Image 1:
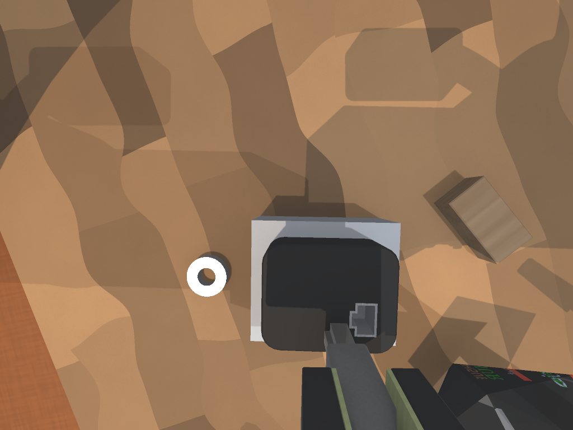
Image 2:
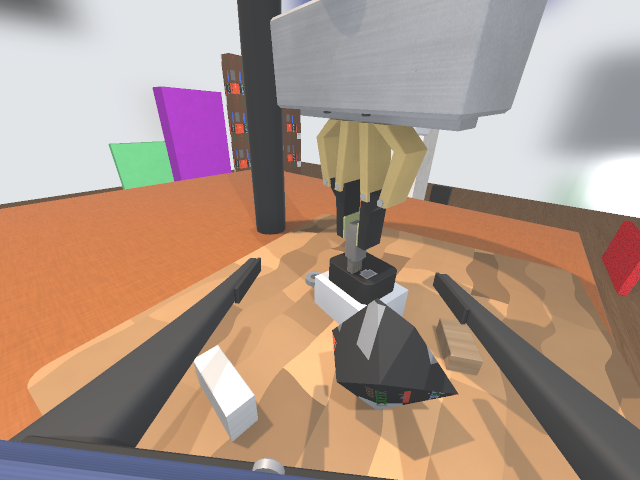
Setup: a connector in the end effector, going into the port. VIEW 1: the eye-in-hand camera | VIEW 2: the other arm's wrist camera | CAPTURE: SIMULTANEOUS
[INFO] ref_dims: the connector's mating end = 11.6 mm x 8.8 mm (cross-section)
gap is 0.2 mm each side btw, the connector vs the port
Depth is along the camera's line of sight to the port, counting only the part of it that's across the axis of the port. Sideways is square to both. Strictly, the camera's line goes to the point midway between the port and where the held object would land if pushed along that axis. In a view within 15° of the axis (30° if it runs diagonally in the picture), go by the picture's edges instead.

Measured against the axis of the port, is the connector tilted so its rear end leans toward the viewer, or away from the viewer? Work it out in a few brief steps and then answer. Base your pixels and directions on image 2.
Tip at [354, 270]
30 mm back along its center line: [356, 241]
If it were straight, that would be at [357, 240]
The difference has a component of 1.4 px toward the viewer
At about 0.52 px/mm, that's 1.4 / 0.52 = 2.7 mm
Its rear end leans asin(2.7 / 30) = 5° that way, so its tip points away from the viewer
Final answer: toward

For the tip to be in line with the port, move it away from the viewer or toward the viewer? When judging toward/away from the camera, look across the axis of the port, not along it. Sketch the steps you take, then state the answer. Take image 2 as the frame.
Image 2: tip at [354, 270], port at [368, 274]
Image 1: tip at [337, 336], port at [365, 320]
Let g be the gap along the axis, d the offset away from image 2's camera, and s the offset to the right in image 2
s ≈ -12.8 mm
In image 2 it looks 1.5 mm out along the axis: 0.84 g + 0.55 d + 0.02 s = 1.5
In image 1 it looks 0.4 mm out along the axis: 0.45 g - 0.88 d - 0.14 s = 0.4
Solving: g = 0.8 mm, d = 2.0 mm
Final answer: toward

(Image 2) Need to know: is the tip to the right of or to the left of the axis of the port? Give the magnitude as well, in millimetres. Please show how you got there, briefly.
Tip at [354, 270], port at [368, 274]
Gap along the axis ≈ 0.7 mm
Pushed straight in, it lands at [354, 270]
Its miss has a component of 14.5 px to the left
Scale that way ≈ 1.14 px/mm
Offset = 14.5 / 1.14 = 12.7 mm
Final answer: left, 12.7 mm
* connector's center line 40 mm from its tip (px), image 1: [366, 424]
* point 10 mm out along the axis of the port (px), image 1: [372, 332]
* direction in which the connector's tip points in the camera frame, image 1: [0.00, -0.14, 0.99]
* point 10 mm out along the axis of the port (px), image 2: [369, 264]
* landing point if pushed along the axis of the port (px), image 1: [337, 335]
